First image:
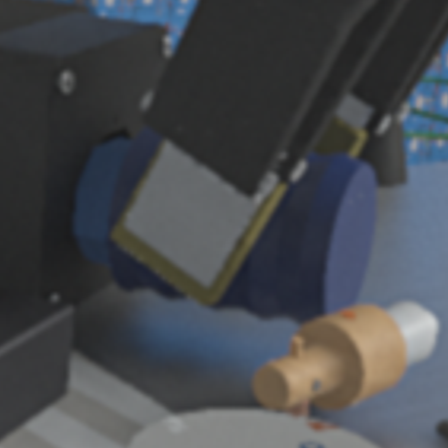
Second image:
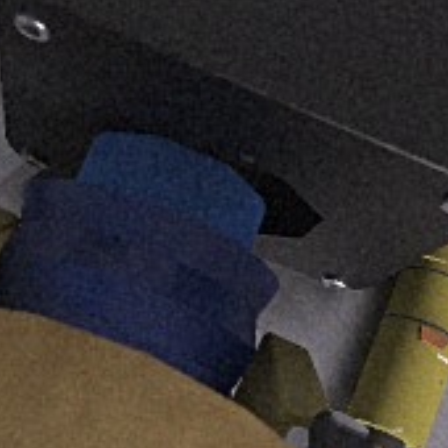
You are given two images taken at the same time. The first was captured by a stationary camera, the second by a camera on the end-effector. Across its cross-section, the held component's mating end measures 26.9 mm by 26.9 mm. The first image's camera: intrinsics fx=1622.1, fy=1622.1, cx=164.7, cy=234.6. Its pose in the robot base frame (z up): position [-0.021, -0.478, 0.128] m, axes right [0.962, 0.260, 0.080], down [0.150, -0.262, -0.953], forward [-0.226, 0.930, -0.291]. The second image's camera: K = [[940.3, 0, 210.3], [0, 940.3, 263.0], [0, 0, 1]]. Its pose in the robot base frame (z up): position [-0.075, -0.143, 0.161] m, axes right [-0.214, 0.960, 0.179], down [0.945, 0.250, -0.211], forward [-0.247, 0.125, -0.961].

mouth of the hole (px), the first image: [111, 192]
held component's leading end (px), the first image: [99, 198]
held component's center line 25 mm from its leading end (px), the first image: [200, 217]
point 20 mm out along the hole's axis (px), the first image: [190, 207]
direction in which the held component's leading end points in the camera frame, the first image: [-0.92, -0.18, 0.35]
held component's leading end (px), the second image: [177, 177]
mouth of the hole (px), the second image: [223, 193]
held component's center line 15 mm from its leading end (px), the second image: [142, 266]
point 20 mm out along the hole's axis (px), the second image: [178, 313]
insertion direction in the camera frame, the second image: [0.34, -0.90, 0.26]
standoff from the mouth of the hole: 0.5 mm
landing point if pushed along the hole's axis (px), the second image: [178, 174]
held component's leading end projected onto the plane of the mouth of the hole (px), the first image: [97, 198]

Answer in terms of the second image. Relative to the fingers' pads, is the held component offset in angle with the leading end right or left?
left

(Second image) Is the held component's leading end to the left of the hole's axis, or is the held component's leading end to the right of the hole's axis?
left

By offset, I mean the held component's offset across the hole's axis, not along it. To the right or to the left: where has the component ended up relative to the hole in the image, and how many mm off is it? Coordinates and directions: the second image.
To the left, 7.4 mm

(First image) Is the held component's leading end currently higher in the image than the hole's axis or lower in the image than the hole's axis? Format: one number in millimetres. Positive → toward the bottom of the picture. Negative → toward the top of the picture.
2.0

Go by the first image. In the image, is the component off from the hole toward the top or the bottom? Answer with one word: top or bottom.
bottom
